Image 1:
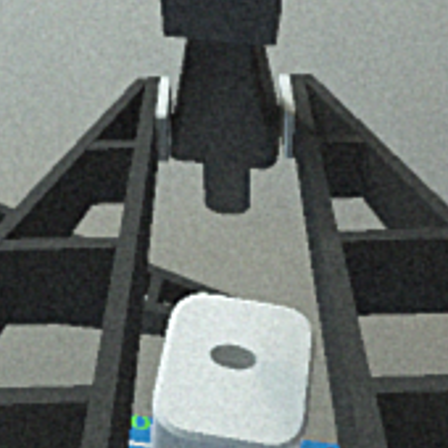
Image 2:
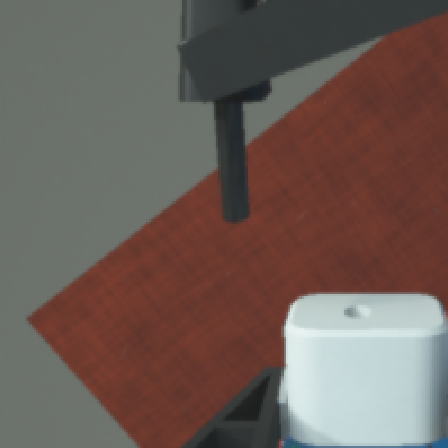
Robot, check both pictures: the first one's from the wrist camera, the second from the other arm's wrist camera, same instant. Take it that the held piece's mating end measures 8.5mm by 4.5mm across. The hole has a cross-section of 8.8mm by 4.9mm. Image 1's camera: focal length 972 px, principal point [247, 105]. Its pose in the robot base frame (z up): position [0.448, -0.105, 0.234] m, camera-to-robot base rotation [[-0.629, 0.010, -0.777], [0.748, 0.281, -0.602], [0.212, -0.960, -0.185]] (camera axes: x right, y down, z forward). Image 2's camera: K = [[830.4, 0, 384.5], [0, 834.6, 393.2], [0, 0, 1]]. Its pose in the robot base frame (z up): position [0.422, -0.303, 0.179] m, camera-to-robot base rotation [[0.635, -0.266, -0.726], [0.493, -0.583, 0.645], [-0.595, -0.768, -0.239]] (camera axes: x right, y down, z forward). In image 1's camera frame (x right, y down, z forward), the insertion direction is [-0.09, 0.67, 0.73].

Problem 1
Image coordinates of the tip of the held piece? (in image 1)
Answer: [227, 205]
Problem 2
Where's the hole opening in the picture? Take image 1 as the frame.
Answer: [233, 356]
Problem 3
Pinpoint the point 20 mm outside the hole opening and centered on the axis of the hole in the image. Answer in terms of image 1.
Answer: [243, 298]
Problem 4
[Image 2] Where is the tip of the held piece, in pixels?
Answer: [236, 216]
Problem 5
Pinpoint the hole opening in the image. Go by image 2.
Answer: [357, 311]
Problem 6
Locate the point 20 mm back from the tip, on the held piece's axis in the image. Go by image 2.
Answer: [227, 88]
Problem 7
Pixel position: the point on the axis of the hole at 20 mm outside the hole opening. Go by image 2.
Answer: [356, 198]
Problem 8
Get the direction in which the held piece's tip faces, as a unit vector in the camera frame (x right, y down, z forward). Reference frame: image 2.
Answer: [-0.01, 0.90, 0.43]
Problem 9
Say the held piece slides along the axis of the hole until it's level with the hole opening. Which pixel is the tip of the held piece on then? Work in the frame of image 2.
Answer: [242, 320]
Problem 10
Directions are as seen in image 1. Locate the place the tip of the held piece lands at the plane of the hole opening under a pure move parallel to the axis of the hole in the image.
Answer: [220, 259]
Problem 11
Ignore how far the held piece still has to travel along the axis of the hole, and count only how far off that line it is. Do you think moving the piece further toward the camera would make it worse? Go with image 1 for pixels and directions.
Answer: No
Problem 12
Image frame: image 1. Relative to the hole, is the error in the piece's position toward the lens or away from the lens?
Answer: Away from the lens
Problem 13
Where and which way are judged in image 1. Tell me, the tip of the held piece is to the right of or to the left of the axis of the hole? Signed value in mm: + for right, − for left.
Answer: -5.1
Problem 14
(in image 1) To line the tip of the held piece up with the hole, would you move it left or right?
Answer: right
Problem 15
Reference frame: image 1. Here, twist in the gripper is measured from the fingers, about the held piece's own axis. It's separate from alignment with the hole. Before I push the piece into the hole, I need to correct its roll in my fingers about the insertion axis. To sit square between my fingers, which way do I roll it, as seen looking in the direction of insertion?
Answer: Counterclockwise
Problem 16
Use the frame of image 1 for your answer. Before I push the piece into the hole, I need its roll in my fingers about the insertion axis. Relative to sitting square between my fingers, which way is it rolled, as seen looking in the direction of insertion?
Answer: Clockwise
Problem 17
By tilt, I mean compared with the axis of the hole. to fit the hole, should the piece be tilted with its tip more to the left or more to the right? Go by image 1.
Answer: left
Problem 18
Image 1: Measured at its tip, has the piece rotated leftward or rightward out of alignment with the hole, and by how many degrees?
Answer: Rightward, 5°
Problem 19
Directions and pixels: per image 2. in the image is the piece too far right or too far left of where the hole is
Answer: too far left
